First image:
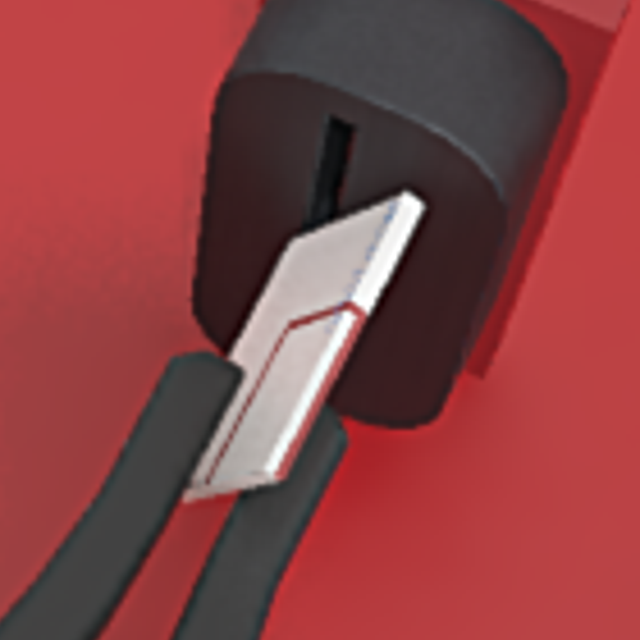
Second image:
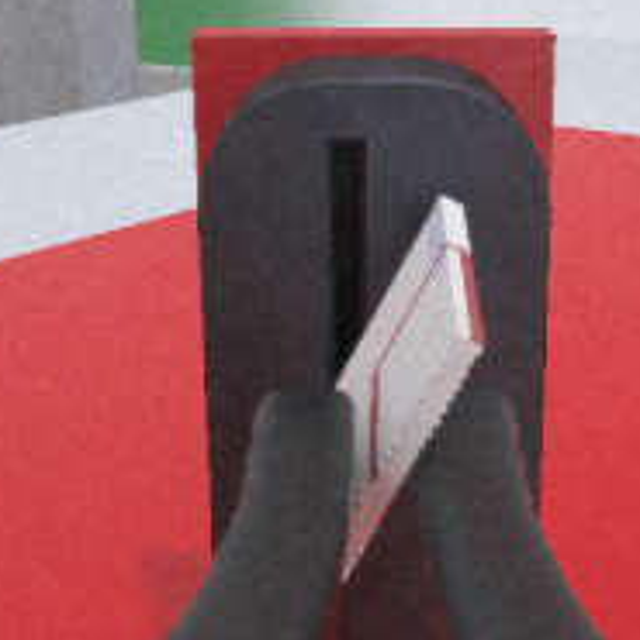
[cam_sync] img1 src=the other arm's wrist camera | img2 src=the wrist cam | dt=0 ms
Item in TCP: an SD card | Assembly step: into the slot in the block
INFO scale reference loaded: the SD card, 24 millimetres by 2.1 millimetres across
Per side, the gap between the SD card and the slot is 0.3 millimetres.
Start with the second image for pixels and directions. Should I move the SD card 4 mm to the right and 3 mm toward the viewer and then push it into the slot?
No. That move goes the wrong way. Swing the SD card's back end 4° toward the viewer, pivoting on its leading end. Twist it 27° anticlockwise, as seen from its back end. Move the SD card 4 mm to the left and 3 mm toward the viewer. Then slide it straight in.

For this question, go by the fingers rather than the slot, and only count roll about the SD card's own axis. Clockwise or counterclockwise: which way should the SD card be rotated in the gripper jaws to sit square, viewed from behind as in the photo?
Counterclockwise

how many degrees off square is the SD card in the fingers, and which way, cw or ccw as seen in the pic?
27° cw
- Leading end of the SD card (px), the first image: [355, 222]
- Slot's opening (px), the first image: [327, 186]
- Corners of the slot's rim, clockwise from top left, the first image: [327, 116], [353, 127], [326, 249], [303, 239]
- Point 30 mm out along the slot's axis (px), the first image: [200, 427]
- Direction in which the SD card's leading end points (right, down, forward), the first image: [0.46, -0.85, 0.28]
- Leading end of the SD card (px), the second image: [389, 311]
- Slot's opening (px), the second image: [346, 277]
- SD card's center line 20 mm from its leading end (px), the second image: [390, 405]
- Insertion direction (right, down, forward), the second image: [-0.01, -0.33, 0.95]
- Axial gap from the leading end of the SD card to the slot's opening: 1 mm
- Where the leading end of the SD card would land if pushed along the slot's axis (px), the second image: [389, 308]
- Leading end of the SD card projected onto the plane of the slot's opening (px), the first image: [358, 215]
